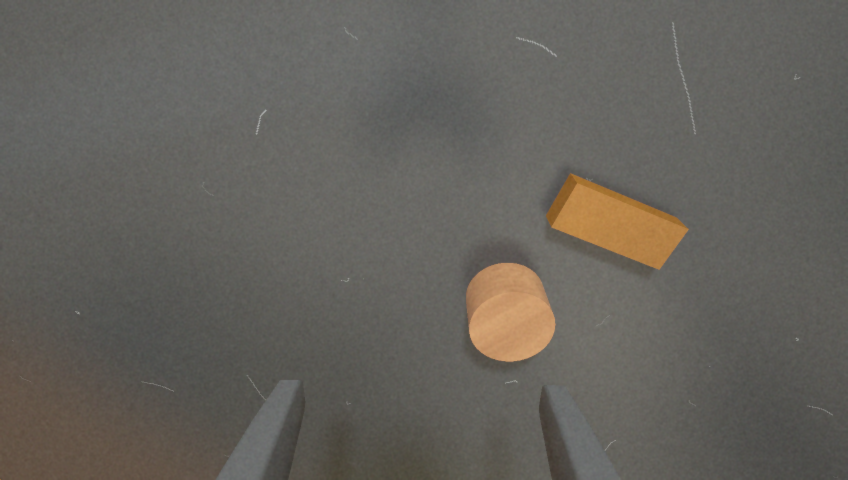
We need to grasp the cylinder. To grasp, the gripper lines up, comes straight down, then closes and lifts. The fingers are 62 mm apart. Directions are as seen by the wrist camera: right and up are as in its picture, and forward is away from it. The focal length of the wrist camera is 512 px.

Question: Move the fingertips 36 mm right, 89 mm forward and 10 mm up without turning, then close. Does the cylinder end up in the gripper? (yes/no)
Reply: yes

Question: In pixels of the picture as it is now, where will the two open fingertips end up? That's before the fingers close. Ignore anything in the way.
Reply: [433, 309] and [576, 312]

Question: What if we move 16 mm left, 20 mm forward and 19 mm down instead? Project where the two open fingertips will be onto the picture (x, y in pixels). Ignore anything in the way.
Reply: [267, 433] and [472, 438]

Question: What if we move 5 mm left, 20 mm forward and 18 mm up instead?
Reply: [301, 313] and [507, 317]
